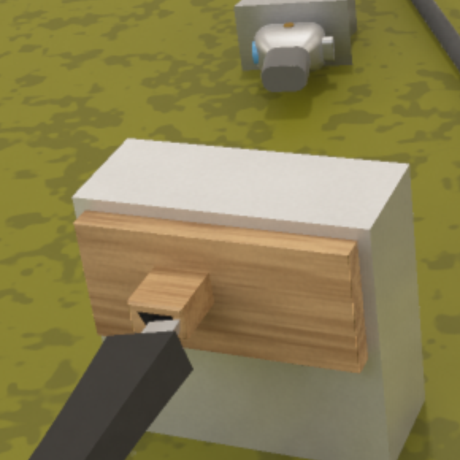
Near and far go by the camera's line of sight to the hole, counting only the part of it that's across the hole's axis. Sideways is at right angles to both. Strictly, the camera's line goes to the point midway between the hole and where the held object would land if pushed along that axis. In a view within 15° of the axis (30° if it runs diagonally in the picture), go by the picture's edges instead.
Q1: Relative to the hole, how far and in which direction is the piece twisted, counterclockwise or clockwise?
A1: It's twisted 14° counterclockwise.

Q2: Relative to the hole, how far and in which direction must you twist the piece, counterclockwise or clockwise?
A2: Twist it 14° clockwise.

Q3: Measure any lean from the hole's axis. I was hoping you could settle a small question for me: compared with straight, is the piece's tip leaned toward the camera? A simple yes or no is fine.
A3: Yes

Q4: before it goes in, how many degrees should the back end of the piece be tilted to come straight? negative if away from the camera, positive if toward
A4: +2°

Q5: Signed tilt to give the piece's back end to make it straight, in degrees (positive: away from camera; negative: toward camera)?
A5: -2°

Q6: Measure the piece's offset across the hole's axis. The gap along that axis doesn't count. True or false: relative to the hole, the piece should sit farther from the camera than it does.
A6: True

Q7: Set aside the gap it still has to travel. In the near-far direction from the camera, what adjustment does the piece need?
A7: Move it farther from the camera.

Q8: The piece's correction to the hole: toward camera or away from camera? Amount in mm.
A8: Away from camera, 6.9 mm.

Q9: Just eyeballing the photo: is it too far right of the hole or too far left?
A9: It's too far right.
